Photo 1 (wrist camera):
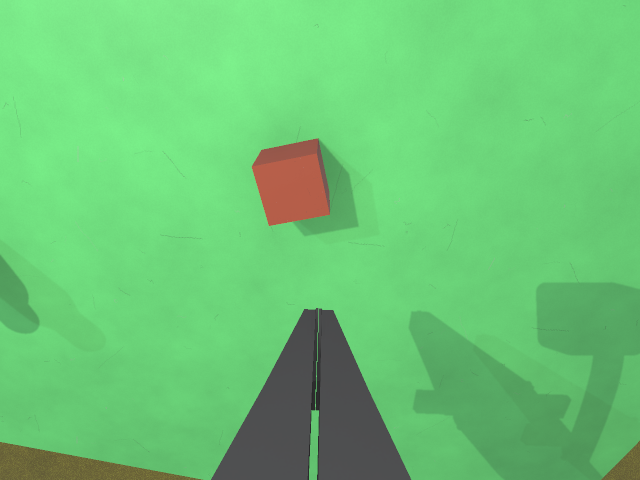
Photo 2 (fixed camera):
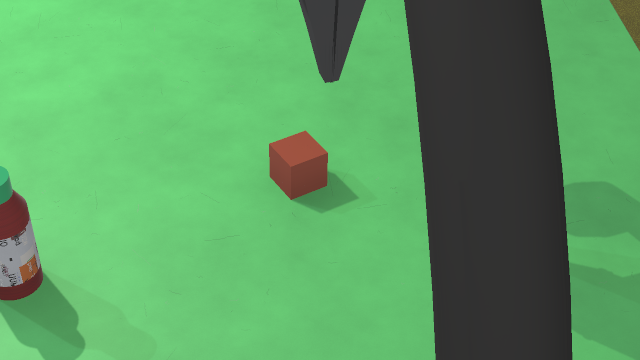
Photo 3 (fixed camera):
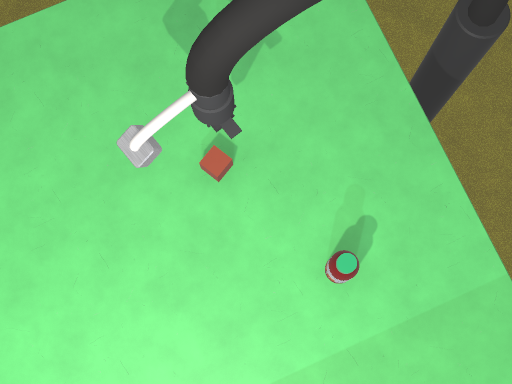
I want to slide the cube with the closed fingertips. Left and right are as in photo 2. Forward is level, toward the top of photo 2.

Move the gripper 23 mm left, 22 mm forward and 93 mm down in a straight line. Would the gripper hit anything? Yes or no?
Yes
